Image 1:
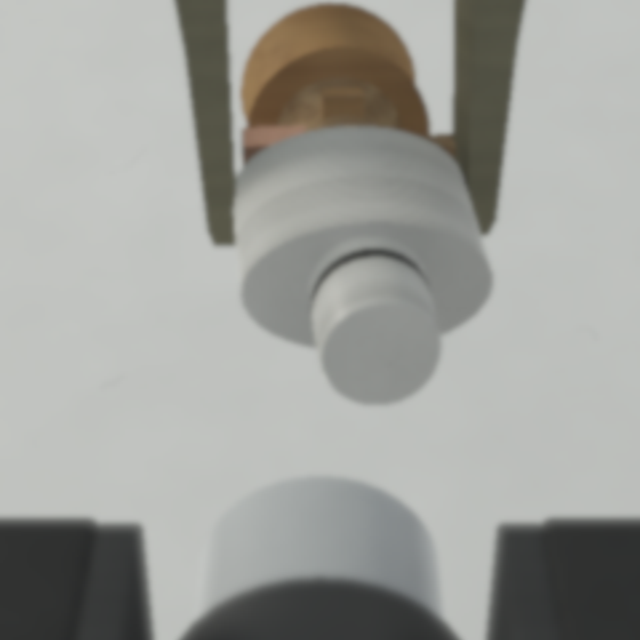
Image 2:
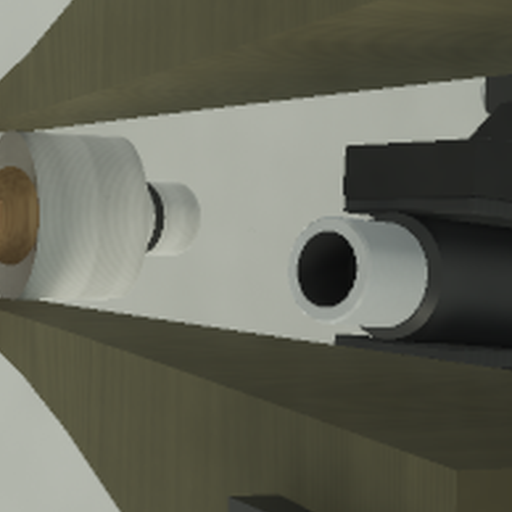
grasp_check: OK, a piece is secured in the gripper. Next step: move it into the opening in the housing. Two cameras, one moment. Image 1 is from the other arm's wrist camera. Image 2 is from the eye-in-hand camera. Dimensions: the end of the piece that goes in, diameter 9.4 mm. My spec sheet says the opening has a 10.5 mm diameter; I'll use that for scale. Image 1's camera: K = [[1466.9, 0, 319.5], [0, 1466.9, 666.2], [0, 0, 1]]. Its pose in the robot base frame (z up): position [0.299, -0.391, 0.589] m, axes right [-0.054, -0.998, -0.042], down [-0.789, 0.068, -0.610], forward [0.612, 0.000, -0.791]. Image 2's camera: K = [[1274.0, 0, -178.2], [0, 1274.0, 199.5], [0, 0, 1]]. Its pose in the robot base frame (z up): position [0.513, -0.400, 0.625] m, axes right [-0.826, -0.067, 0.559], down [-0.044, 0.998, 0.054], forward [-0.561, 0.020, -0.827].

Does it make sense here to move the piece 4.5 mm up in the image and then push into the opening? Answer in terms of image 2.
Not yet. That move goes the wrong way. Swing the piece's rear end 5 degrees up in the image and 3 degrees away from the camera, pivoting on its tip. Move the piece 4.5 mm down in the image. Then guide it straight in.
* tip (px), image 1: (380, 356)
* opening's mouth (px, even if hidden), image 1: (320, 570)
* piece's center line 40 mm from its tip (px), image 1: (333, 118)
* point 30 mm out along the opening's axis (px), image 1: (320, 326)
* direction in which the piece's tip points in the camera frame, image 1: [0.08, 0.71, -0.70]
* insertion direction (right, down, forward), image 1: [0.00, 0.67, -0.74]
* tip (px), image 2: (175, 218)
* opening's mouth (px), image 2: (326, 269)
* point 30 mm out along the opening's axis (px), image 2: (148, 251)
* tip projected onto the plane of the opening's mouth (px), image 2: (327, 235)
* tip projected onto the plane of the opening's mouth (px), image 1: (393, 572)
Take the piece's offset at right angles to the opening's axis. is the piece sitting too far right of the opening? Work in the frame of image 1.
yes
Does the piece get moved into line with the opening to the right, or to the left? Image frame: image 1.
left
